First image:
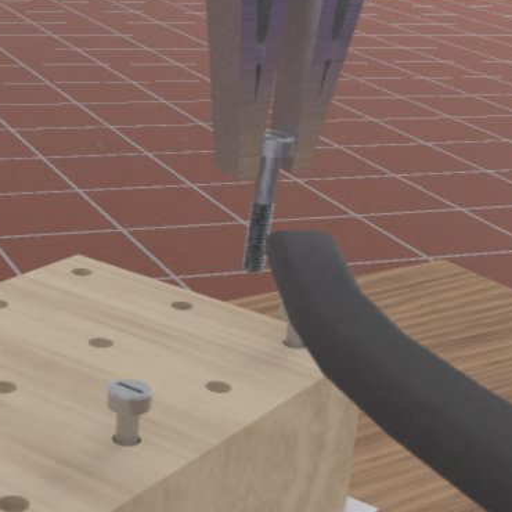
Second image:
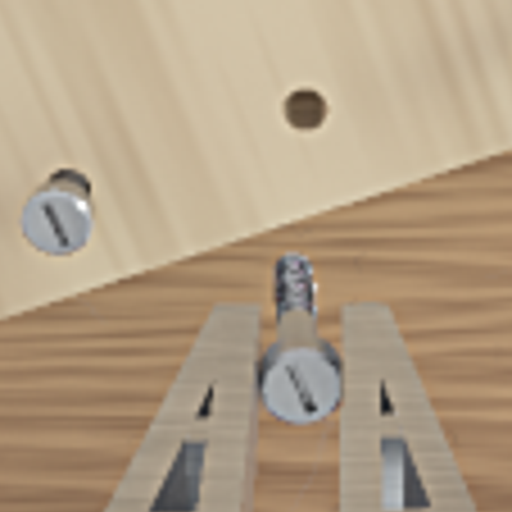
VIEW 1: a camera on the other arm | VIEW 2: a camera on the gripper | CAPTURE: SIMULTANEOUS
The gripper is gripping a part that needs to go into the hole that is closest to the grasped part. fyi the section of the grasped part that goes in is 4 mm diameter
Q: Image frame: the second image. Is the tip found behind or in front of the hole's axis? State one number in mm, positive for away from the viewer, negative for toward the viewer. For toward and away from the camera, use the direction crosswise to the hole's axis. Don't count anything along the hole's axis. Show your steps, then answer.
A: The second image: tip at [292, 270], hole at [305, 109]
The first image: tip at [252, 269], hole at [218, 386]
Let g be the gap along the axis, d the offset away from the second image's camera, and s the offset to the right in the second image
s ≈ -0.2 mm
In the second image it looks 16.0 mm out along the axis: 0.35 g + 0.94 d = 16.0
In the first image it looks 20.9 mm out along the axis: 0.9 g - 0.35 d + 0.25 s = 20.9
Solving: g = 26.1 mm, d = 7.3 mm
=> 7.3
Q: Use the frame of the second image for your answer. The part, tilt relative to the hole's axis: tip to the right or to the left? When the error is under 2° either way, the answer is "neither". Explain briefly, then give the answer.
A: Tip at [292, 270]
20 mm back along its center line: [300, 365]
If it were straight, that would be at [286, 365]
The difference has a component of 13.6 px to the right
At about 11.08 px/mm, that's 13.6 / 11.08 = 1.2 mm
Its tail end leans asin(1.2 / 20) = 3° that way, so its tip points to the left
=> Left
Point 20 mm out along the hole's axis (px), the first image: [228, 287]
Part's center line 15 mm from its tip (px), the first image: [265, 187]
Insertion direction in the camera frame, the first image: [-0.07, 0.95, 0.32]
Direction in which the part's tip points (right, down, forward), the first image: [-0.12, 0.95, 0.29]
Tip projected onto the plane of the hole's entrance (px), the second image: [299, 170]
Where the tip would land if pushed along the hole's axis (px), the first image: [239, 403]
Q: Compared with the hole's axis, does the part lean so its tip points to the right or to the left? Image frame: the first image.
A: Left
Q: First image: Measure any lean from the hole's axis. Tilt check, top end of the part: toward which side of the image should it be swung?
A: Left
